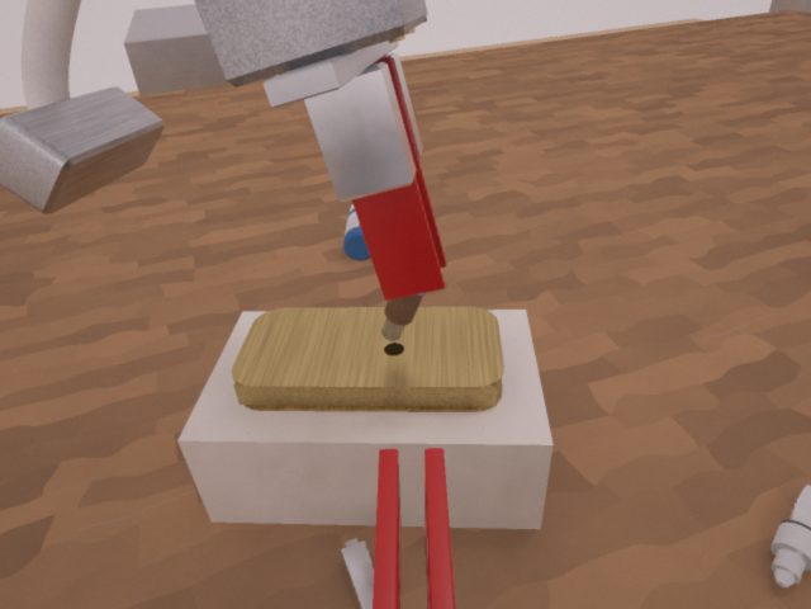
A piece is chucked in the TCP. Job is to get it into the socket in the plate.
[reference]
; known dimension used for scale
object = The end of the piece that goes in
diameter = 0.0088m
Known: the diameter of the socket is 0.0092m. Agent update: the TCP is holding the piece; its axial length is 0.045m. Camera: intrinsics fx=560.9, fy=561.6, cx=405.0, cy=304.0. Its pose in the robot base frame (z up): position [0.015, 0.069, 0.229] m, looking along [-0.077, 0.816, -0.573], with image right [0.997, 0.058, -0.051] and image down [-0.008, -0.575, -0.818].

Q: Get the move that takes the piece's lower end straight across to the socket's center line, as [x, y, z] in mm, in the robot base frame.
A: [0.2, 4.5, 0.0]
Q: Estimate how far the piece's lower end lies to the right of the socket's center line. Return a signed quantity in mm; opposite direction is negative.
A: -0.8
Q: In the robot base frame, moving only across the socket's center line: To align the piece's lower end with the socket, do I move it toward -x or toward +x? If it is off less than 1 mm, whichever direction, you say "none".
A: none
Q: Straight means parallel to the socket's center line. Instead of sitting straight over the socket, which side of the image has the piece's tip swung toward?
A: Left
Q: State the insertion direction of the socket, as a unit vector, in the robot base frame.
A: [0.00, 0.00, -1.00]
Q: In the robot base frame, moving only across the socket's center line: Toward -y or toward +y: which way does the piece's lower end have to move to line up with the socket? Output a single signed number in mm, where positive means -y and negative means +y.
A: -4.5
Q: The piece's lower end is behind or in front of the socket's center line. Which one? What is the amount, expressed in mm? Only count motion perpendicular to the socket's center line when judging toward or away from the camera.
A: 4.5 mm in front
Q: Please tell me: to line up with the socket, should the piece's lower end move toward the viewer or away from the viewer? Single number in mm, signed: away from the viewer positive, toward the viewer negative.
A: 4.5
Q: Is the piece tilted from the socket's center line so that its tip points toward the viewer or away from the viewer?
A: away
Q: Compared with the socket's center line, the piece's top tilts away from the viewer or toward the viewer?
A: toward
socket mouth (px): (394, 349)
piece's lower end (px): (391, 333)
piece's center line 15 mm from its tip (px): (400, 310)
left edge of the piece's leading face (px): (381, 332)
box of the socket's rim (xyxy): [383, 342, 404, 355]
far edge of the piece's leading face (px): (391, 326)
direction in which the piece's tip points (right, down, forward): [-0.27, 0.66, 0.70]
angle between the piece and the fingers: 37°
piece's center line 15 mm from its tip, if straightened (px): (388, 304)
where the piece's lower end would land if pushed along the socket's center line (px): (392, 355)
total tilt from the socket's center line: 22°
